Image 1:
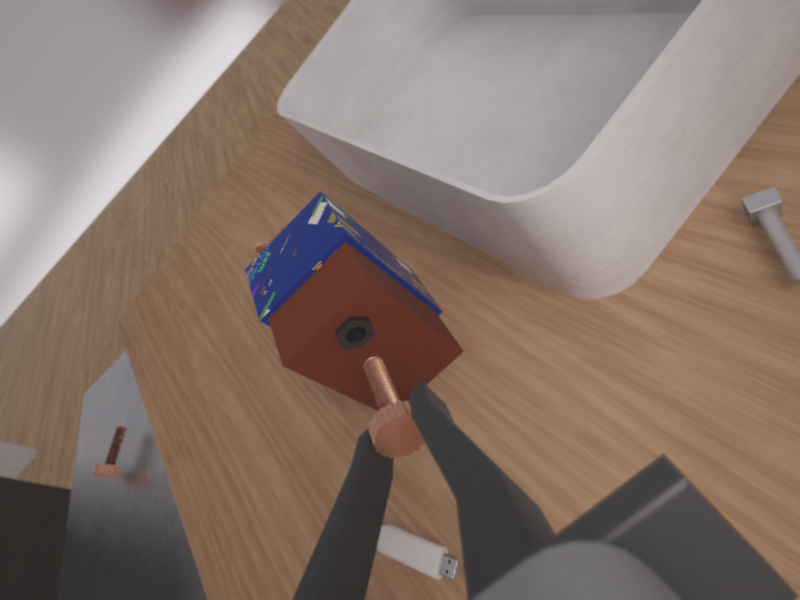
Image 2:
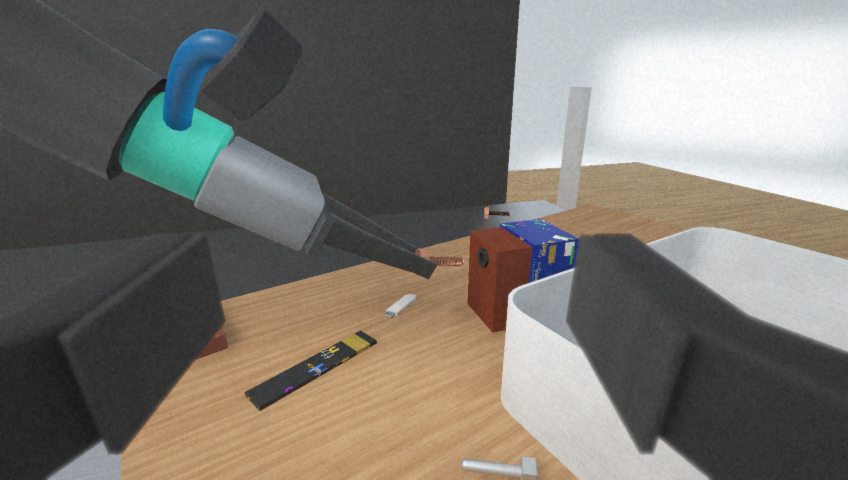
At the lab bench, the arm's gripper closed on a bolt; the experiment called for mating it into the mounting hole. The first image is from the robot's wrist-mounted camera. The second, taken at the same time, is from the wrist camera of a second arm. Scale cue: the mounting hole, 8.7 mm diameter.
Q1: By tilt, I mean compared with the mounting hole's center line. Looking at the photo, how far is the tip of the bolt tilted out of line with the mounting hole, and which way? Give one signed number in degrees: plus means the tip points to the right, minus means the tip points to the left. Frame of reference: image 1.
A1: 3.0°
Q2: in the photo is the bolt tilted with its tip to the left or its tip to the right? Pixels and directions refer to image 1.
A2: right
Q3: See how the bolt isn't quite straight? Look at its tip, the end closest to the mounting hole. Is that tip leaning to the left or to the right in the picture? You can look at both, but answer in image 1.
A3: Right
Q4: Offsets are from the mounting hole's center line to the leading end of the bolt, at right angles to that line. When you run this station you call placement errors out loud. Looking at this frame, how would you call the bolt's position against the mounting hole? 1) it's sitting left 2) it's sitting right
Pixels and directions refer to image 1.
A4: 2
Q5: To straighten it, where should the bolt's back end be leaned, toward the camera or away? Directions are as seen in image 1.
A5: It should be leaned away from the camera.
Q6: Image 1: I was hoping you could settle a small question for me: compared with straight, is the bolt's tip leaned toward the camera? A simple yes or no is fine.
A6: No
